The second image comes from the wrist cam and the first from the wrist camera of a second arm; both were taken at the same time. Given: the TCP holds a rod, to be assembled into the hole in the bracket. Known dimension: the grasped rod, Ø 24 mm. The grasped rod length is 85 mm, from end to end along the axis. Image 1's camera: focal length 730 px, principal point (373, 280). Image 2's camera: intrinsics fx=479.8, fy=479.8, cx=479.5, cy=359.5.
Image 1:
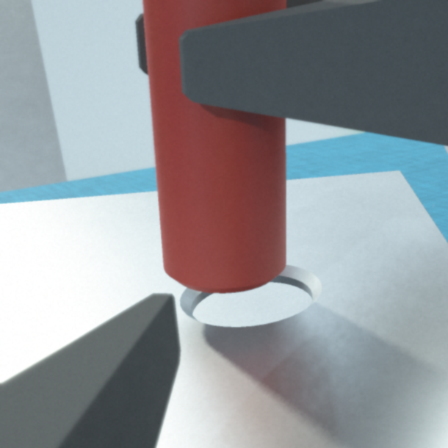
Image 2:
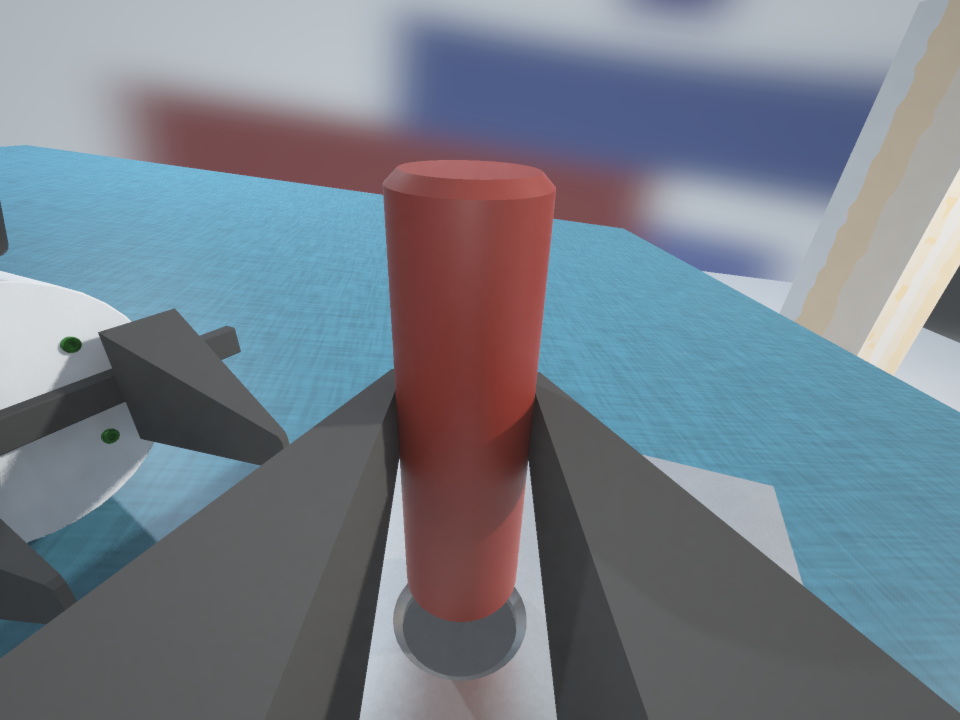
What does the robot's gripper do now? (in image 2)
Swing the rod's back end 4.9 degrees farther from the camera, pivoting on its leading end. Move the rod 4.7 mm closer to the camera. Then guide it straight in.
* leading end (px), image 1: (226, 272)
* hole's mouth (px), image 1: (251, 292)
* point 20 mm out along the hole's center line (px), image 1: (240, 200)
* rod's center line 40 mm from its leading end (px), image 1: (217, 65)
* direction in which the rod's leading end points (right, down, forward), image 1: [-0.05, 0.91, 0.41]
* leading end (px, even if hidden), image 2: (461, 575)
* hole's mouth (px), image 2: (460, 613)
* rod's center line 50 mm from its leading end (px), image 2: (465, 384)
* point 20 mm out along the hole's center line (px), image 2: (464, 543)
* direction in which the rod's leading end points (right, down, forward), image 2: [-0.03, 0.88, 0.48]
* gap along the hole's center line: 5.9 mm
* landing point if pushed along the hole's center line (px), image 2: (460, 594)
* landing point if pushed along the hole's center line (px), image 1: (229, 298)
